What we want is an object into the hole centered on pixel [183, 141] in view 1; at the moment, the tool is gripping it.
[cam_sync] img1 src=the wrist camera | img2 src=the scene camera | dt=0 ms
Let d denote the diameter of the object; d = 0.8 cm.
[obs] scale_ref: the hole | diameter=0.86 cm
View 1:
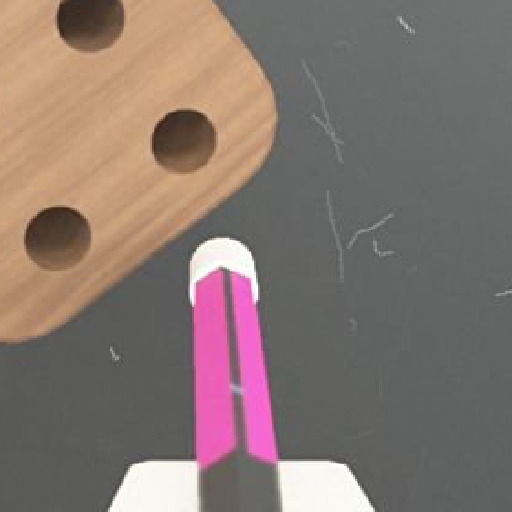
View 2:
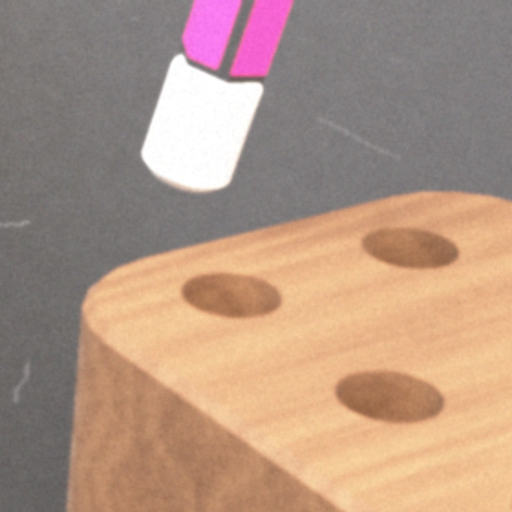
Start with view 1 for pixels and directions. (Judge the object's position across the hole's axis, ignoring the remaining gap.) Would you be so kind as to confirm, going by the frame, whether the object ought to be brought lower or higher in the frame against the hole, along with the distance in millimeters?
Higher, 15.5 mm
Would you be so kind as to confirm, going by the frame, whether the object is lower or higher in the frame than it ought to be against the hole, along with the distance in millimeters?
Lower, 15.5 mm
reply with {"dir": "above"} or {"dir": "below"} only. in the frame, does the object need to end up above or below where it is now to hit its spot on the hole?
{"dir": "above"}
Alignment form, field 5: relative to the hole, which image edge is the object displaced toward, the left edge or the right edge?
Right edge
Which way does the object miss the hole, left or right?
right
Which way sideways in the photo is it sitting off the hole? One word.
right
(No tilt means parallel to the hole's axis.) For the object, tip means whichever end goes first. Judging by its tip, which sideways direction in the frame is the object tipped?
Right
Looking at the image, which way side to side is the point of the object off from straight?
Right
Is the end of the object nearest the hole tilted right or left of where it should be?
right
